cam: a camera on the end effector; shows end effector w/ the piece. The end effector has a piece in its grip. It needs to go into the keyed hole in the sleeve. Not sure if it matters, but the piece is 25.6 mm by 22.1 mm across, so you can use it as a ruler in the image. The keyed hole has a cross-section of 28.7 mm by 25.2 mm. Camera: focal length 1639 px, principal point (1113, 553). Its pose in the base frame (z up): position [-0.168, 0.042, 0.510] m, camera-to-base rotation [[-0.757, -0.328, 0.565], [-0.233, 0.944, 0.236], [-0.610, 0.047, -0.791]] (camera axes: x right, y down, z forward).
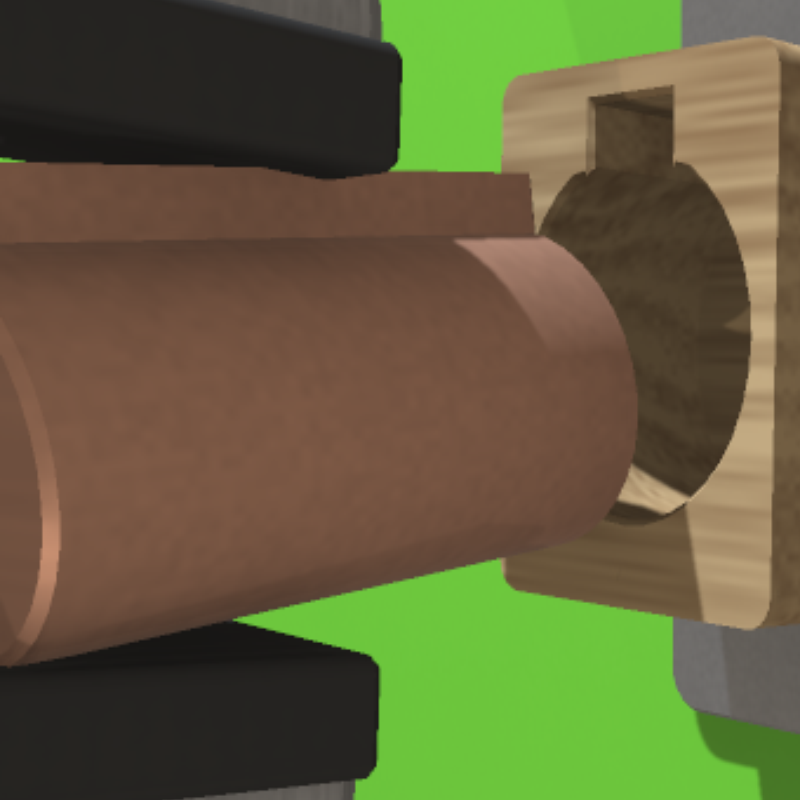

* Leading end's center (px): (527, 389)
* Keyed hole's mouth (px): (626, 336)
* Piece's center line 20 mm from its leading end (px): (258, 422)
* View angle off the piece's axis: 49 deg
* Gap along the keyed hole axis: 3 mm
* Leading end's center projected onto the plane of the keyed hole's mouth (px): (570, 391)
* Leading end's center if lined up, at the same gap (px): (582, 333)
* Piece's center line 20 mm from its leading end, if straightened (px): (229, 378)
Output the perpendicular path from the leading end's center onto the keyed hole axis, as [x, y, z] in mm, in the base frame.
[-5.3, -5.4, 0.0]
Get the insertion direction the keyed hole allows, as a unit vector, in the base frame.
[0.00, 0.00, -1.00]
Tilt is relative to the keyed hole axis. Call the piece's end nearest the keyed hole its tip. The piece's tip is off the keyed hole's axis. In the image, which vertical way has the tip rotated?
Up
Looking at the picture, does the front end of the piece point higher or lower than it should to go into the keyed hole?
higher
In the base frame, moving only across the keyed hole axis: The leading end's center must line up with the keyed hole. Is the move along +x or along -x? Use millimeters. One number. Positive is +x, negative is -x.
-5
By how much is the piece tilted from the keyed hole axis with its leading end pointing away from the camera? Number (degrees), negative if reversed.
8
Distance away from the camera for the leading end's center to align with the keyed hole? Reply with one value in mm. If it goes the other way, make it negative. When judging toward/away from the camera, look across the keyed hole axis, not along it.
-6
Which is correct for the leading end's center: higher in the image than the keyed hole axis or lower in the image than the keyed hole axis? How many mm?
4 mm lower
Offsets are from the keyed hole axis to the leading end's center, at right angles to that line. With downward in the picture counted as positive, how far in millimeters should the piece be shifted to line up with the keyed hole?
-4 mm
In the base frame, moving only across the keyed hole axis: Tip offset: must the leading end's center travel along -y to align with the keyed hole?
Yes
